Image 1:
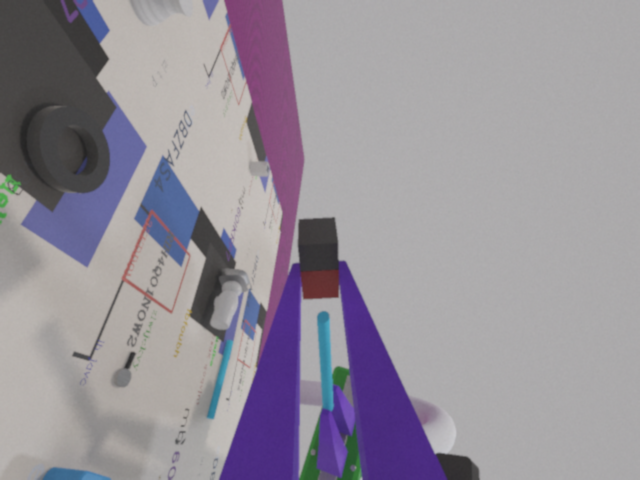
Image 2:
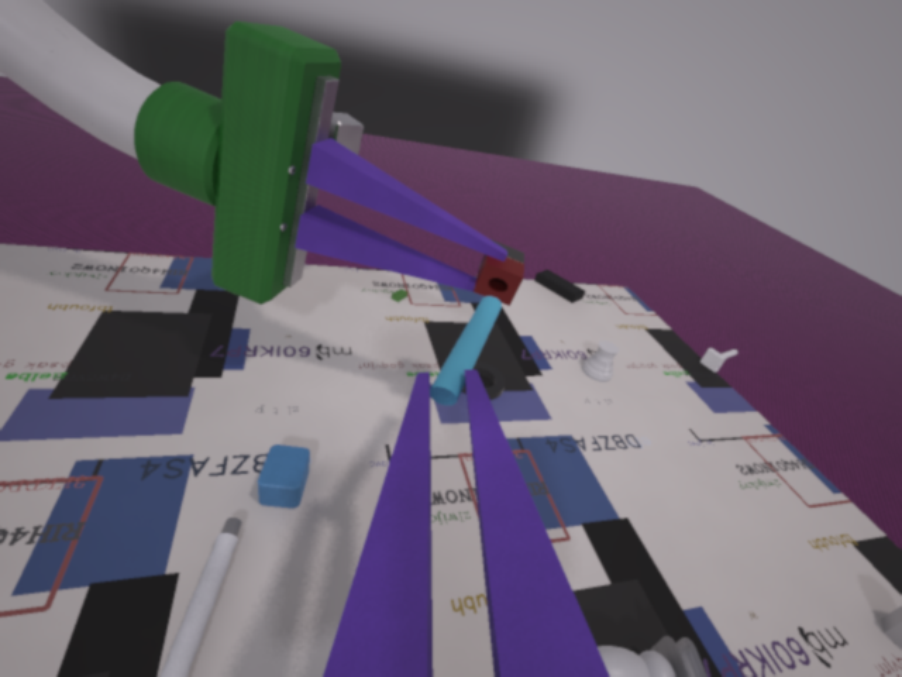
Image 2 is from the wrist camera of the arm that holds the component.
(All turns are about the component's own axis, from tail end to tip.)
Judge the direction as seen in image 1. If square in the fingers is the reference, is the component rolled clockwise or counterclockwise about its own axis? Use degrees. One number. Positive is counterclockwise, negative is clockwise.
13
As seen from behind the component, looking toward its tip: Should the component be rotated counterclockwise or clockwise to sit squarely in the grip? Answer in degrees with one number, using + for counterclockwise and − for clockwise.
13
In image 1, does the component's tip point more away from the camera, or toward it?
toward
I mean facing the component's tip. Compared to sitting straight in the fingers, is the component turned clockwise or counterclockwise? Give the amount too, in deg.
counterclockwise, 13 degrees
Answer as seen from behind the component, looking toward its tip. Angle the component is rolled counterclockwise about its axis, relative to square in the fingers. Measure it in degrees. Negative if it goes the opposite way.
-13
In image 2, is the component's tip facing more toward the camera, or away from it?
away
